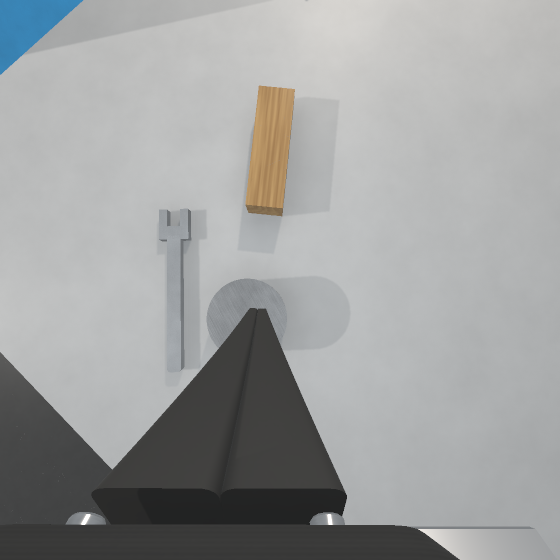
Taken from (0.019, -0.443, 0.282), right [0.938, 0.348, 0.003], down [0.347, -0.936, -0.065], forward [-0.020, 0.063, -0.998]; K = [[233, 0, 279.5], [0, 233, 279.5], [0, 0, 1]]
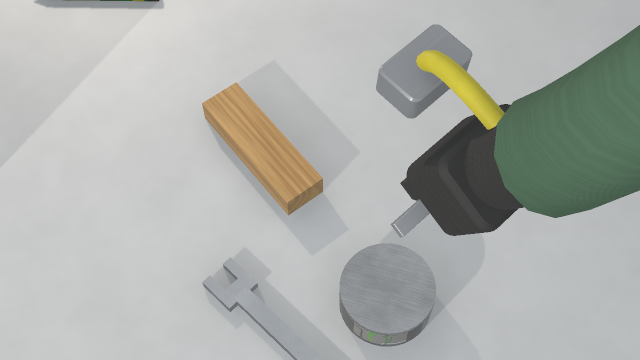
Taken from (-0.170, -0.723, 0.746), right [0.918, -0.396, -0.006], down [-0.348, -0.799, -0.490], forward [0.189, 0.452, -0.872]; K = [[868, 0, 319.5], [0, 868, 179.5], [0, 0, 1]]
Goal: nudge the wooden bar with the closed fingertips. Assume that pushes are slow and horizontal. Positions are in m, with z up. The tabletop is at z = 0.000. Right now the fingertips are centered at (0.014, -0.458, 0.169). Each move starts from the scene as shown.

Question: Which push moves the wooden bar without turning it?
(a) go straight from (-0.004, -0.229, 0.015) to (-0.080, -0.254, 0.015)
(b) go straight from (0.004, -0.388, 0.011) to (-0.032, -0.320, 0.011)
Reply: (b)

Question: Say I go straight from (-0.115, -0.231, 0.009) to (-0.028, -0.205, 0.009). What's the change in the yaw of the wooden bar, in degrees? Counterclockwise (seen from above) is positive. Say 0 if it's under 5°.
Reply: -44

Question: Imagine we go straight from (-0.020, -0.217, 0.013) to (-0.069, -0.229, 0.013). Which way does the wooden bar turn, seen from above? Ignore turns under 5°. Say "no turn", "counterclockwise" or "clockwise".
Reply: counterclockwise
